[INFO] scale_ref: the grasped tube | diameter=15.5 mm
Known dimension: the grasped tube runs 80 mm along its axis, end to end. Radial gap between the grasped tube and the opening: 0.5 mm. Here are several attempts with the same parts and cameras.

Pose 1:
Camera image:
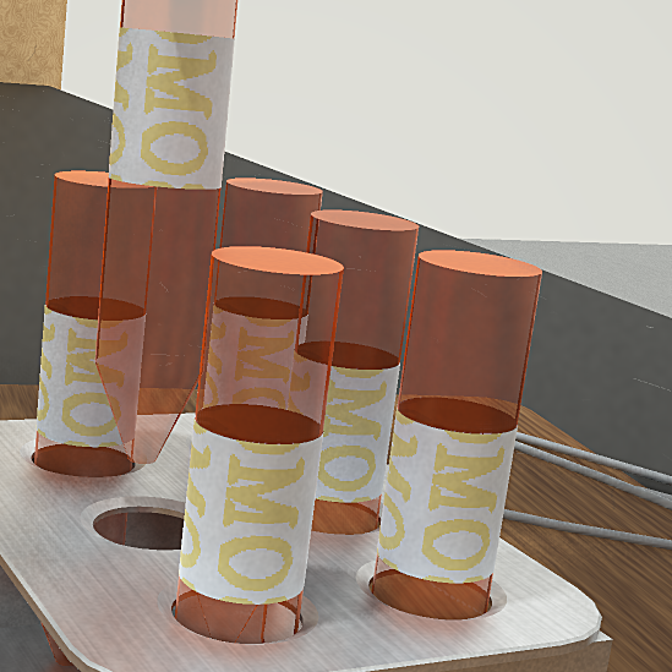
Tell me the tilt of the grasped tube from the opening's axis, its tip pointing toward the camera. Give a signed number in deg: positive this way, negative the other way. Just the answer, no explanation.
2
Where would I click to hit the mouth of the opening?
(151, 521)
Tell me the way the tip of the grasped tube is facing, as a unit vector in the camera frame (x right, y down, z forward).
[-0.10, 0.97, 0.22]

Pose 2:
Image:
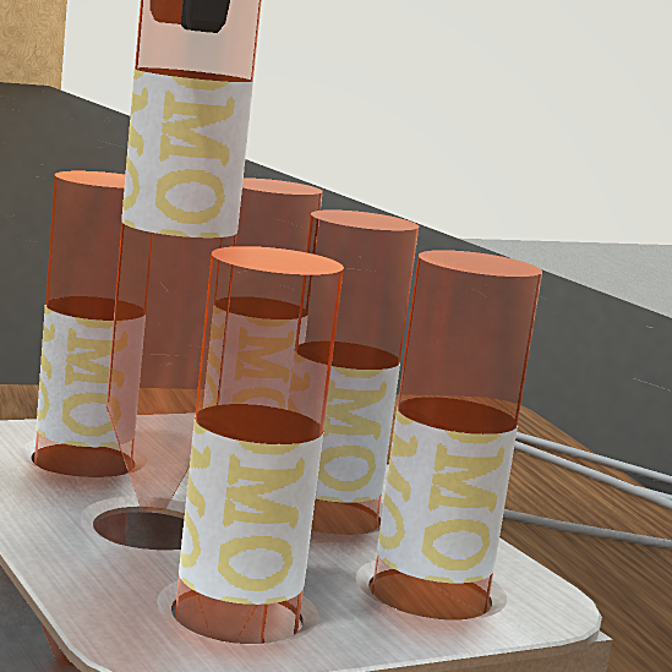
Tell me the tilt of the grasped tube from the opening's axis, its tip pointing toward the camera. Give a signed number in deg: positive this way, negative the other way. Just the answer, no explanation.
0
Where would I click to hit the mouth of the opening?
(151, 521)
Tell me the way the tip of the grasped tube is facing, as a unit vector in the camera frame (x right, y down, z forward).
[-0.11, 0.96, 0.26]

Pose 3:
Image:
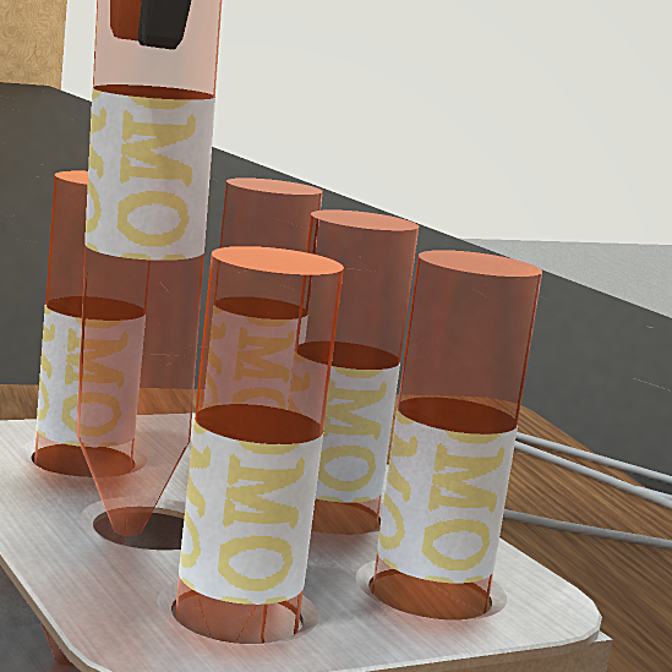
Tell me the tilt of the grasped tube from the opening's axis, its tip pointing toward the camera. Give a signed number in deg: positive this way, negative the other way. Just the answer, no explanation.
-1
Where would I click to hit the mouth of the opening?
(151, 521)
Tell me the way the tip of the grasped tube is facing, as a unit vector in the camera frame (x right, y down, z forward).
[-0.08, 0.96, 0.28]

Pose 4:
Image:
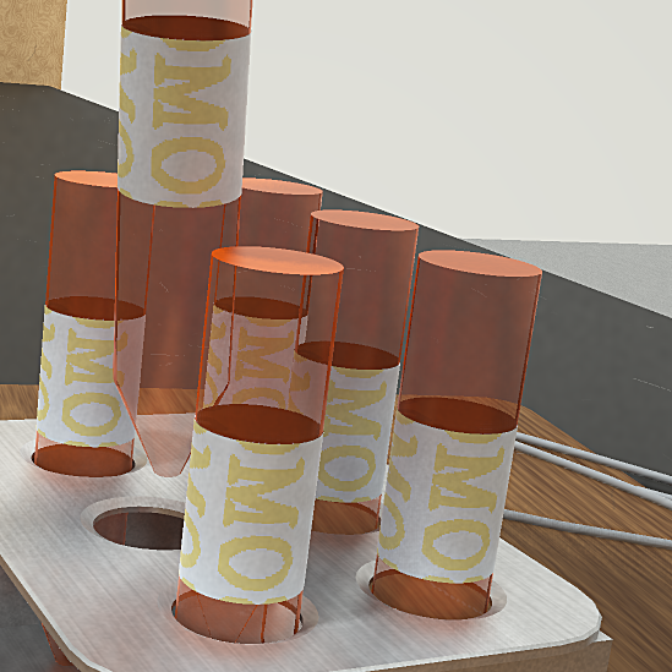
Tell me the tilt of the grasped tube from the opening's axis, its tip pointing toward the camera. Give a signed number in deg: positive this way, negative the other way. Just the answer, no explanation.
-9
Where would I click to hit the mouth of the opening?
(151, 521)
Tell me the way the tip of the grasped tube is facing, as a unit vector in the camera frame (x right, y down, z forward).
[-0.06, 0.91, 0.41]

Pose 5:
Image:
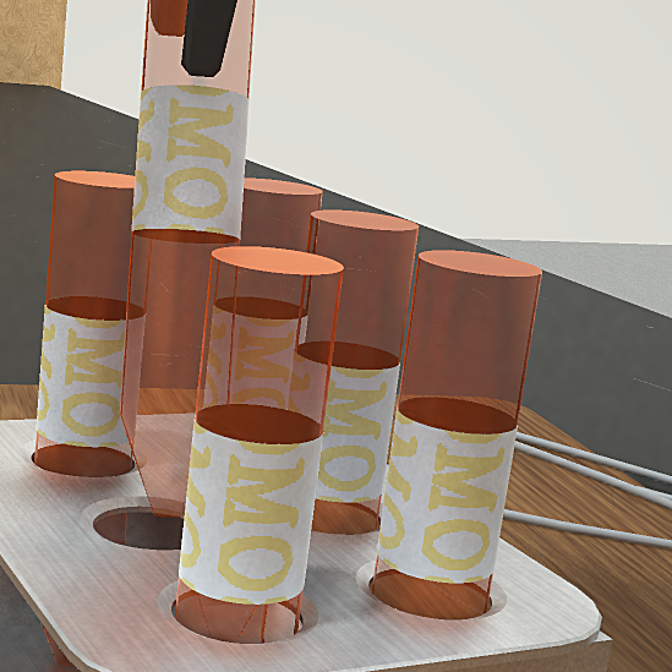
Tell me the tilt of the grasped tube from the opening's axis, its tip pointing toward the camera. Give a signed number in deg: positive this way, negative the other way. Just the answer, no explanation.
17
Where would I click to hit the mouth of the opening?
(151, 521)
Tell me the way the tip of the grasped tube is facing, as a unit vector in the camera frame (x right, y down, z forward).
[-0.06, 1.00, -0.03]

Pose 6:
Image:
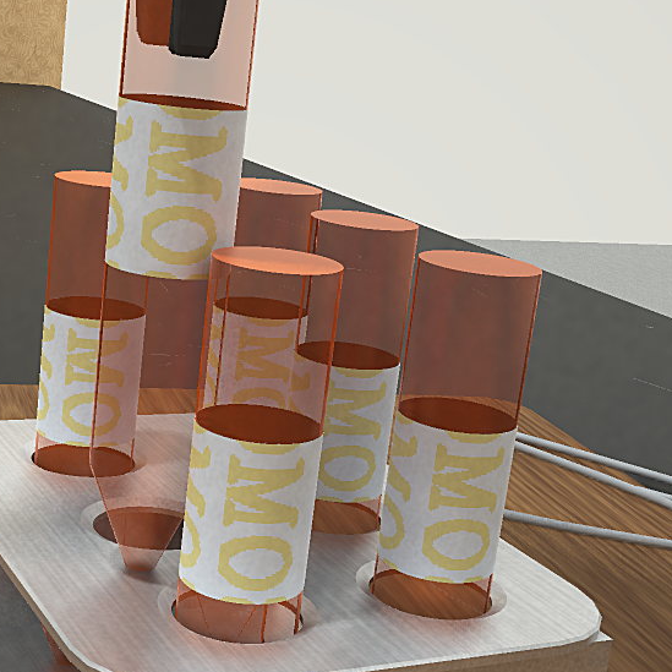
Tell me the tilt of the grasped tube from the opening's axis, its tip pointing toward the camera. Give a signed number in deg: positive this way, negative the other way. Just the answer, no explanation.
0
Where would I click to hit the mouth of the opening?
(151, 521)
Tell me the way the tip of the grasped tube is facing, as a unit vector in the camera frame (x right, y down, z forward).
[-0.11, 0.96, 0.26]

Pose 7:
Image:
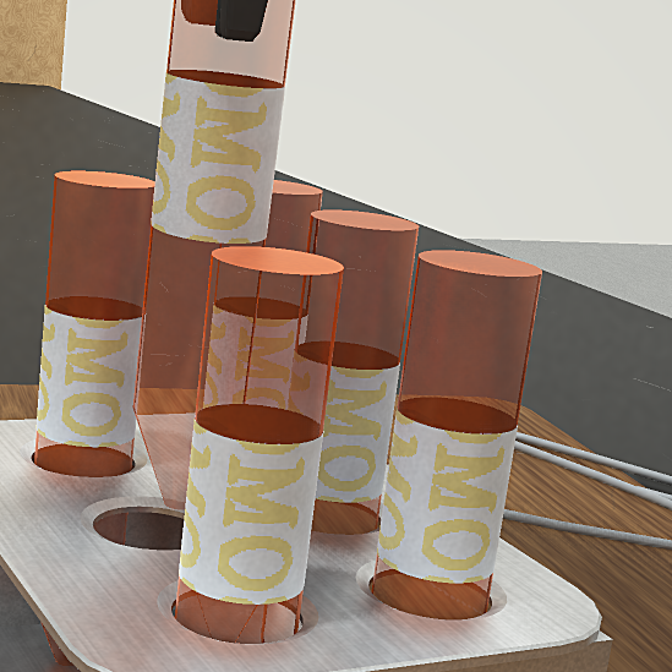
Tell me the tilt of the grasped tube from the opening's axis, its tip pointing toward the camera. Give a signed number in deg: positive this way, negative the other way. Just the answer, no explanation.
-2
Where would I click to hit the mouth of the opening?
(151, 521)
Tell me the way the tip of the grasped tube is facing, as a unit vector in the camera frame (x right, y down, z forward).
[-0.12, 0.95, 0.30]

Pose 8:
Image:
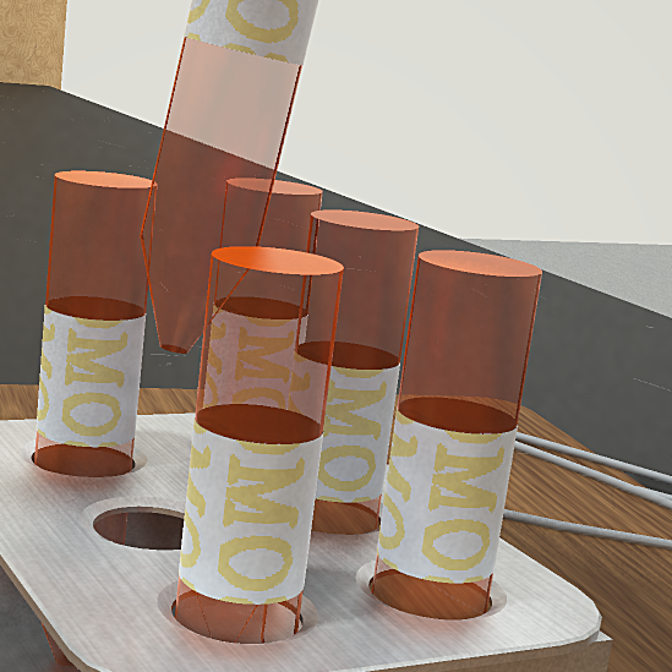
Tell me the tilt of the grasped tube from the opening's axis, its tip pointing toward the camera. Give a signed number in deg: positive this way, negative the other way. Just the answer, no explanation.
1
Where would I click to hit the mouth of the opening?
(151, 521)
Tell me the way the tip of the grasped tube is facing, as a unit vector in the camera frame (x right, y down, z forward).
[-0.23, 0.95, 0.23]
